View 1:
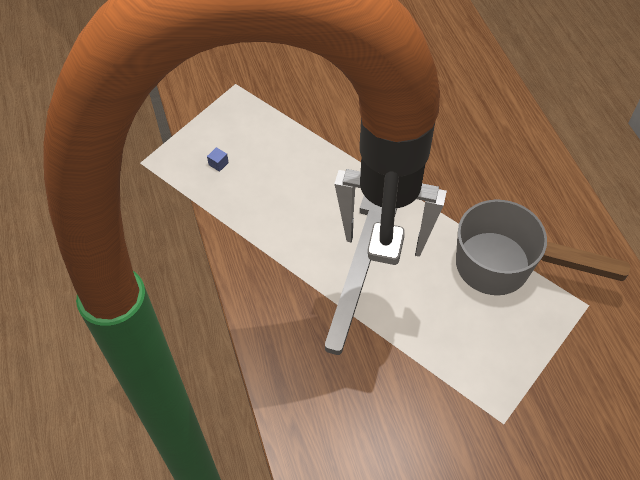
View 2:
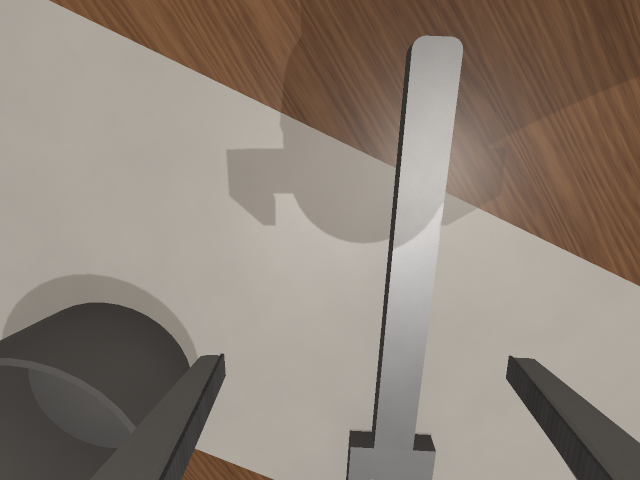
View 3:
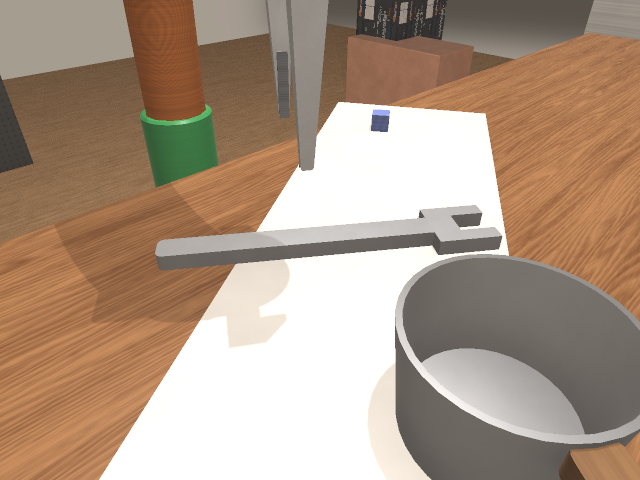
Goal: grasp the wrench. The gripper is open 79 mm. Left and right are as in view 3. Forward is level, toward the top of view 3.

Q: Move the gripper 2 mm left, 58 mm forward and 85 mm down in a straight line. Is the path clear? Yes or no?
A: Yes
